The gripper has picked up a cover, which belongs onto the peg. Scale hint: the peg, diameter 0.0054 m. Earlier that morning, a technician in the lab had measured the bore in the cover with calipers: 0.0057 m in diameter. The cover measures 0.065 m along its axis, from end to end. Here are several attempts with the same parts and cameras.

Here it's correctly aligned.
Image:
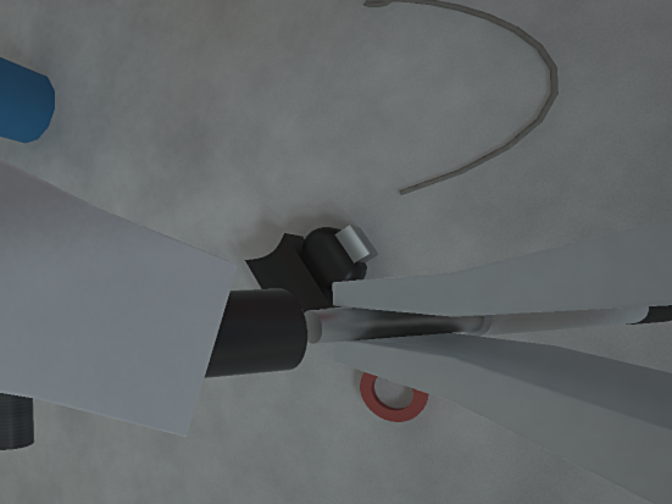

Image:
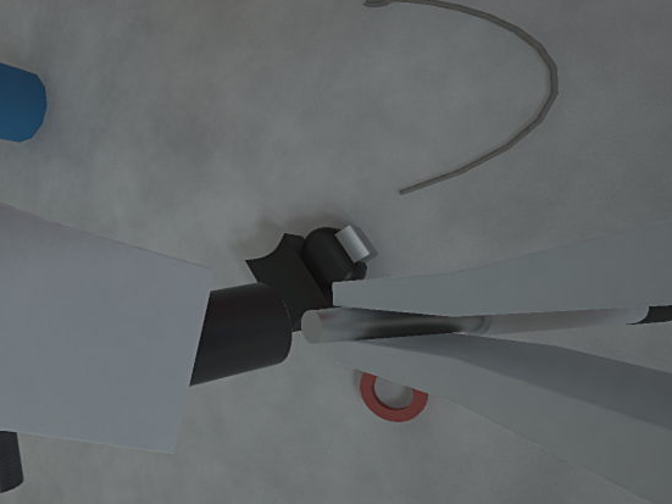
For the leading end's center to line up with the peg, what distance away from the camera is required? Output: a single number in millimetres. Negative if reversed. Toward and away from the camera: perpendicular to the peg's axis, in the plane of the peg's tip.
1.1
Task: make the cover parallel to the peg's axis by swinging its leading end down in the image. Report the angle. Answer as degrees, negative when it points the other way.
7.2
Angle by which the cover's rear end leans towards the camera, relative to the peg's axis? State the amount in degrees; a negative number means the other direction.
2.8
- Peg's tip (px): [311, 326]
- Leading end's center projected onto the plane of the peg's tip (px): [314, 319]

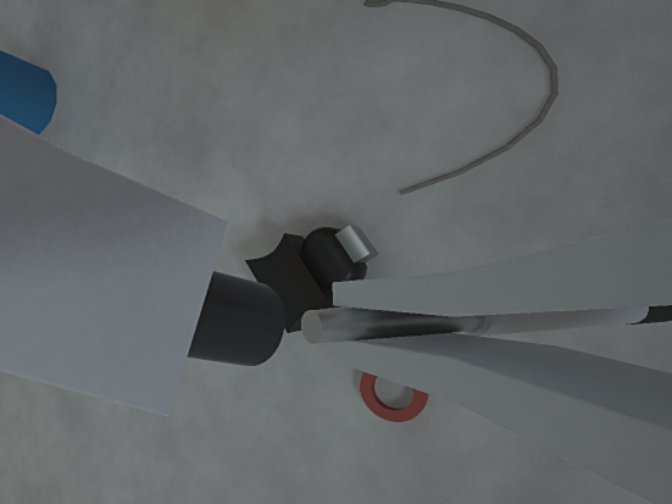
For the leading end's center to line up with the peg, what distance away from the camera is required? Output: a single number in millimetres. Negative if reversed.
1.3
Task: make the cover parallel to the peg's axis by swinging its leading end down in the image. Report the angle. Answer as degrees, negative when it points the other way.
-10.6
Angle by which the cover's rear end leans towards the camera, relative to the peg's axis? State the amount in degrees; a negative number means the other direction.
16.4
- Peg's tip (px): [311, 326]
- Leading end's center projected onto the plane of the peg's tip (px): [315, 320]

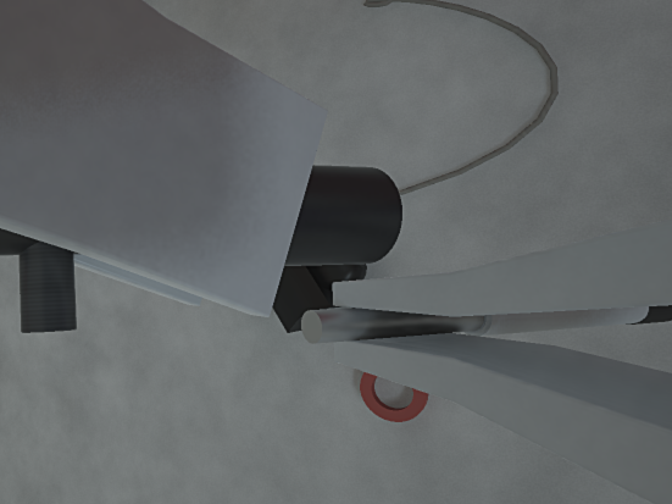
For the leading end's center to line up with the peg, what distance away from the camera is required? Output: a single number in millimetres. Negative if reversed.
16.2
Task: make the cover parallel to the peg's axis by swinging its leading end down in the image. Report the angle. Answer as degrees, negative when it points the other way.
0.0
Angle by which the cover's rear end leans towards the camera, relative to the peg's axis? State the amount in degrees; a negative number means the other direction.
0.0
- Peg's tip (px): [311, 326]
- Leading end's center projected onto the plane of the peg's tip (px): [380, 215]

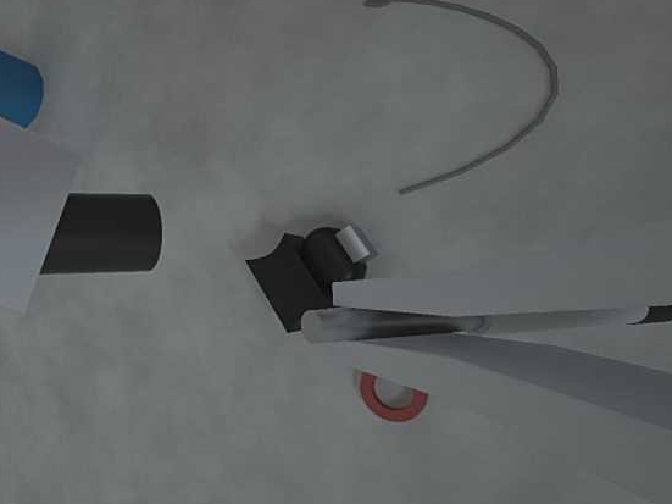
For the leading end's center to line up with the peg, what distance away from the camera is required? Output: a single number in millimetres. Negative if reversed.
-8.6
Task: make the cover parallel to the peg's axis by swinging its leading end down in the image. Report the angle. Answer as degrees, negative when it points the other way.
0.0
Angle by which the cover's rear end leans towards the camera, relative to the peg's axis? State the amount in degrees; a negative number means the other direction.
0.0
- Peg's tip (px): [311, 326]
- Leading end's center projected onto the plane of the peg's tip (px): [275, 231]

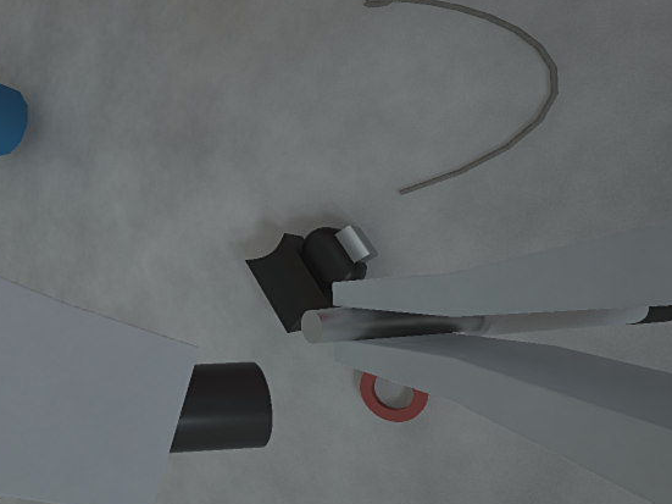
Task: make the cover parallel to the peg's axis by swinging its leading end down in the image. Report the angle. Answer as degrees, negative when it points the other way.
-2.3
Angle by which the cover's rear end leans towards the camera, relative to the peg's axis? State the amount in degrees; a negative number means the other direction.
-11.7
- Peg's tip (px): [311, 326]
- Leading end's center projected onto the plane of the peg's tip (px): [313, 397]

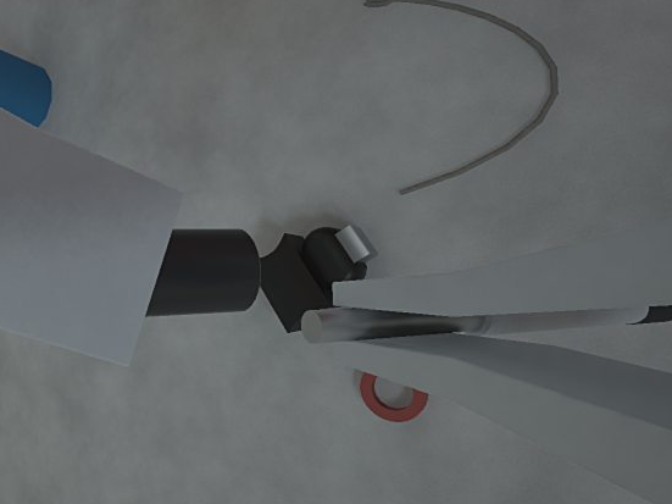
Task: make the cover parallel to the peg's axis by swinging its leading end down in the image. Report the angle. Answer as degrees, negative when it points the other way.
0.0
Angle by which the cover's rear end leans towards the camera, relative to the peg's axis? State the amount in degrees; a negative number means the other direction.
0.0
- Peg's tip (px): [311, 326]
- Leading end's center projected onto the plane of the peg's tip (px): [309, 267]

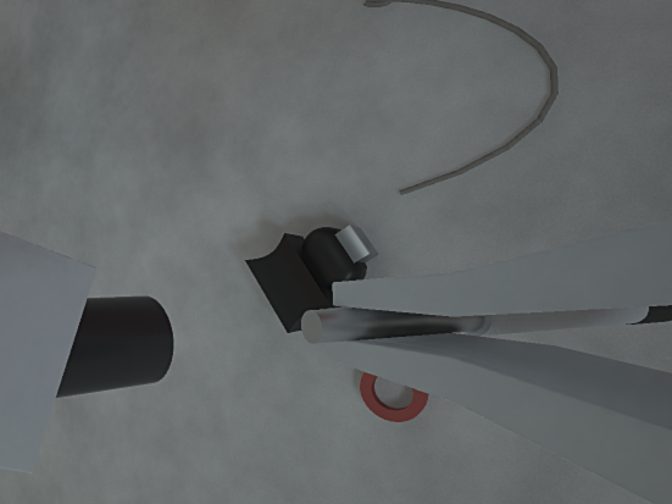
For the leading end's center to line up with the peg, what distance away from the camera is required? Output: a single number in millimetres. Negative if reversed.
-1.2
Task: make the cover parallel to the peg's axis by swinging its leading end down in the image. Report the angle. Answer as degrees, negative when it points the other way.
1.2
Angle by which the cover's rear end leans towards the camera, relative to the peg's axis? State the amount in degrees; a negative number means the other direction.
17.0
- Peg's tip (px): [311, 326]
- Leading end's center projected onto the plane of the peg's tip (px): [306, 328]
